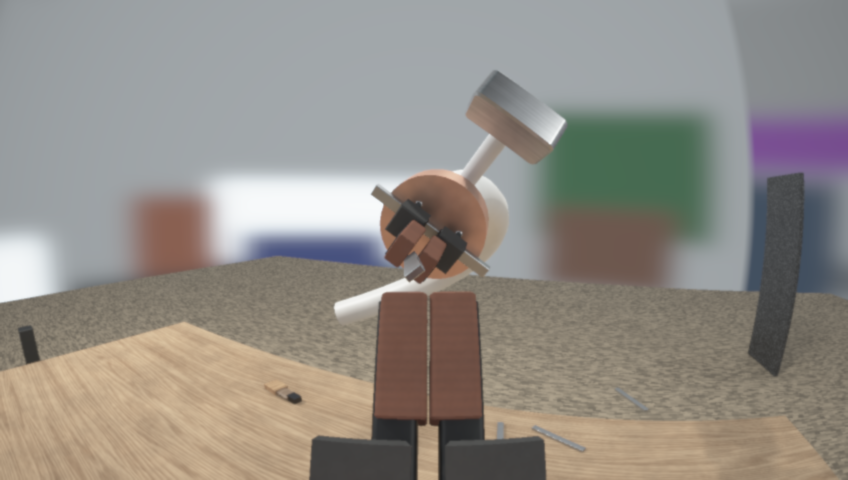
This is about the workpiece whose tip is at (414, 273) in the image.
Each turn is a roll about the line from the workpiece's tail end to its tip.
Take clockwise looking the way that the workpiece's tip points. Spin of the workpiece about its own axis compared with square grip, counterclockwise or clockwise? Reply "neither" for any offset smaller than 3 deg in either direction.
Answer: Counterclockwise

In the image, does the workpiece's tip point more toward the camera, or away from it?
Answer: Toward

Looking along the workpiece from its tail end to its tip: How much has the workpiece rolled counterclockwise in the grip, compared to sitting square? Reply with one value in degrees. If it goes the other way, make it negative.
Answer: 16
